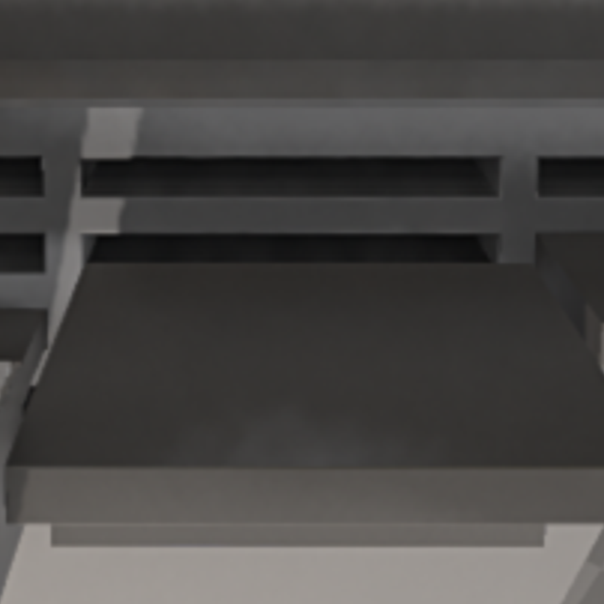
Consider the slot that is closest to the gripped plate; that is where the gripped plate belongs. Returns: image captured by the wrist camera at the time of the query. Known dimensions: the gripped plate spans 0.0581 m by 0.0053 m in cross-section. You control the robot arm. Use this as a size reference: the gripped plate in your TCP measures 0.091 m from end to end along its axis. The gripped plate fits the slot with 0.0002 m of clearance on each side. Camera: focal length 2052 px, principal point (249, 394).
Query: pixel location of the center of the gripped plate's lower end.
(307, 282)
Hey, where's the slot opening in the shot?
(290, 253)
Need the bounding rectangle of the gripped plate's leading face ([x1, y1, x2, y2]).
[84, 262, 531, 302]
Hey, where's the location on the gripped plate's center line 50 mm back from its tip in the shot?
(320, 379)
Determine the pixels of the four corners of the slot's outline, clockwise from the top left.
(81, 234), (498, 234), (497, 273), (82, 273)
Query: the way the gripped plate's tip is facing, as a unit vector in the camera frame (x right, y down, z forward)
[0.00, -0.26, 0.97]
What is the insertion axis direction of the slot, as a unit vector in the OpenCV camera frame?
[0.00, -0.26, 0.97]
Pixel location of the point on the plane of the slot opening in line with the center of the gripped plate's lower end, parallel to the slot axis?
(303, 251)
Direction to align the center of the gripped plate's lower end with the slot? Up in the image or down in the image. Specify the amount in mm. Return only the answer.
Down, 0.4 mm
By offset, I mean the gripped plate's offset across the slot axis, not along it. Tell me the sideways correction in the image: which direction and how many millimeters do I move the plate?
Left, 1.9 mm
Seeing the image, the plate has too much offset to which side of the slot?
The right
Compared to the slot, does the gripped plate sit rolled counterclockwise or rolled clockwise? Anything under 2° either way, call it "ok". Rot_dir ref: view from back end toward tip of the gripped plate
ok
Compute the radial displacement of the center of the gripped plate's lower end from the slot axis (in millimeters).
1.9 mm
